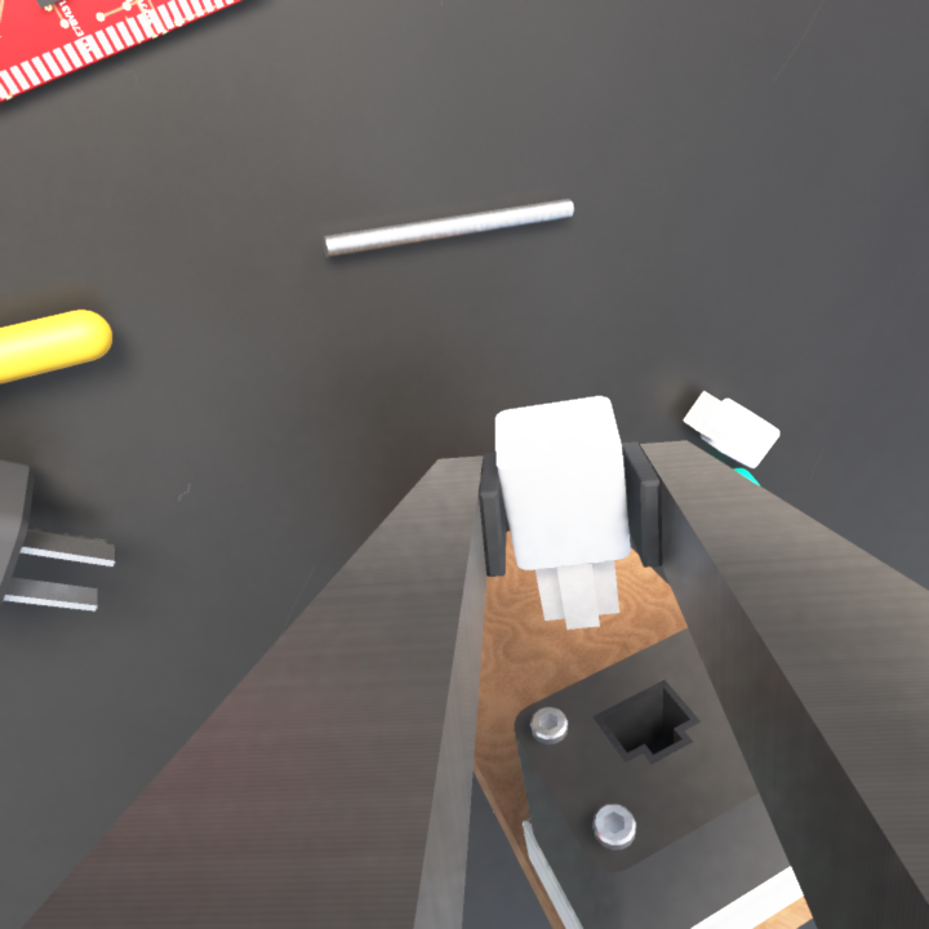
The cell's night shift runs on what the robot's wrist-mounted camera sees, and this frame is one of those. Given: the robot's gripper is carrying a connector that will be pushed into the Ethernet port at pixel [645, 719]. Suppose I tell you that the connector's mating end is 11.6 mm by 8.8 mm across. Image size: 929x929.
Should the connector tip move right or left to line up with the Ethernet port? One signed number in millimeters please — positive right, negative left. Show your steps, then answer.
Tip at x=580, y=601, Ethernet port at x=645, y=719
Gap along the axis ≈ 19.1 mm
Pushed straight in, it lands at x=585, y=677
Its miss has a component of 58.3 px left
Scale that way ≈ 6.01 px/mm
Offset = 58.3 / 6.01 = 9.7 mm
=> +9.7
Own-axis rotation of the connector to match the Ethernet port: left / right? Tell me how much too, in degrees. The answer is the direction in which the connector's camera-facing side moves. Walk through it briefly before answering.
Across its tip, its midline runs from x=543, y=605 to x=616, y=597
Matched to the Ethernet port, that would run from x=548, y=617 to x=610, y=586
So it's rolled about 26° left
=> 26° right
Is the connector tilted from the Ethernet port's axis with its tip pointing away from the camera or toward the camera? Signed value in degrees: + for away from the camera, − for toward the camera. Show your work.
Tip at x=580, y=601
30 mm back along its center line: x=558, y=452
If it were straight, that would be at x=568, y=449
The difference has a component of 2.4 px toward the camera
At about 4.28 px/mm, that's 2.4 / 4.28 = 0.6 mm
Its tail end leans asin(0.6 / 30) = 1° that way, so its tip points away from the camera
=> +1
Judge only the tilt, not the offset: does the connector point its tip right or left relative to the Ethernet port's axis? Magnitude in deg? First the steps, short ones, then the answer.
Tip at x=580, y=601
30 mm back along its center line: x=558, y=452
If it were straight, that would be at x=568, y=449
The difference has a component of 9.8 px left
At about 7.42 px/mm, that's 9.8 / 7.42 = 1.3 mm
Its tail end leans asin(1.3 / 30) = 2° that way, so its tip points right
=> 2° right
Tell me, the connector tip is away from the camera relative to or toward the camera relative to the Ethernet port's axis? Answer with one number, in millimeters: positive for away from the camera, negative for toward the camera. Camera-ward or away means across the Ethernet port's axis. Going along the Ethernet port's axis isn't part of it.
+8.1
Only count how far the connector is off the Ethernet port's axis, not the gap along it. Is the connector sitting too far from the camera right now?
Yes
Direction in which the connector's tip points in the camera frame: [0.19, 0.79, 0.58]
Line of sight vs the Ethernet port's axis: 34°
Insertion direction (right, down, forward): [0.15, 0.80, 0.58]
